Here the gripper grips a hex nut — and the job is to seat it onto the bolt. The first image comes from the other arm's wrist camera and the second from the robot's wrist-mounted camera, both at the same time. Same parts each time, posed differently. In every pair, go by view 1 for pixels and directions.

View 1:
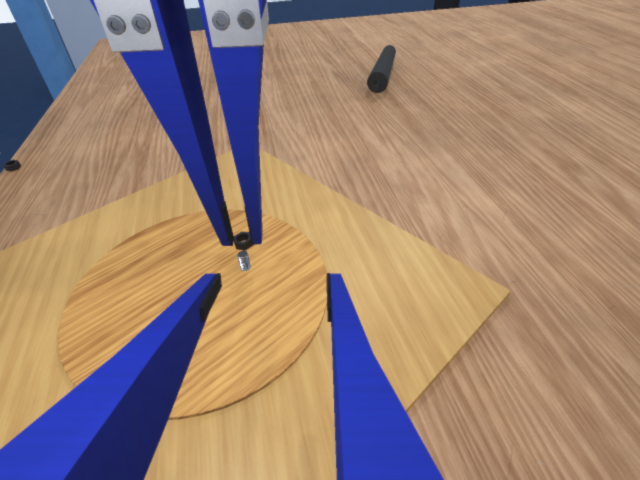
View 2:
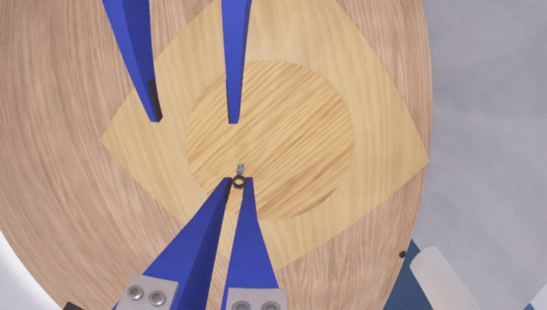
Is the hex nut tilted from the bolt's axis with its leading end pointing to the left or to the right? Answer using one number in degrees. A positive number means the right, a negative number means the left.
4
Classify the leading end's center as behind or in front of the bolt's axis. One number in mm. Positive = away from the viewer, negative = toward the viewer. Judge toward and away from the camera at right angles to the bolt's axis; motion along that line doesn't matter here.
6.3
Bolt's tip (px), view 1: [242, 254]
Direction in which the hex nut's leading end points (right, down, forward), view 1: [0.10, 0.75, 0.66]

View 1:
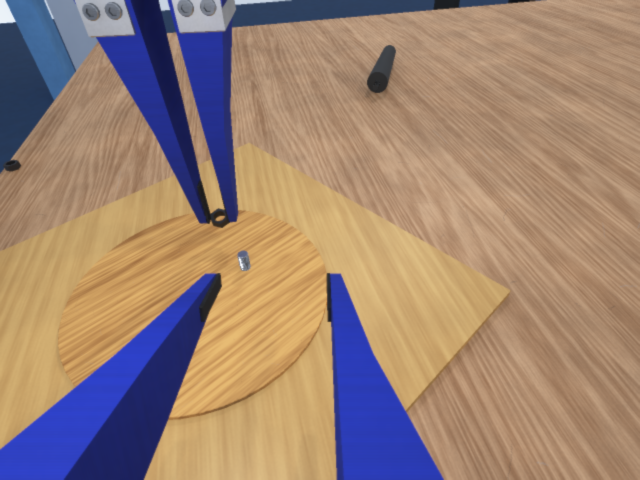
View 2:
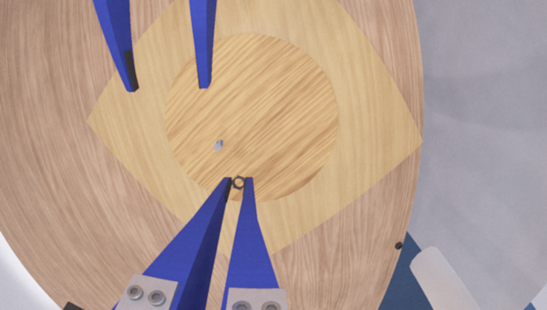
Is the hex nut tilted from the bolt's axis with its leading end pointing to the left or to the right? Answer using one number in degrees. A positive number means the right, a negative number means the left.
5
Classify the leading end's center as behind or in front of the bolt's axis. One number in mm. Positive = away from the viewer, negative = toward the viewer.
30.6
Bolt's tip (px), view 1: [242, 254]
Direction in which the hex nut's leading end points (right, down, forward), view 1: [0.01, 0.50, 0.87]
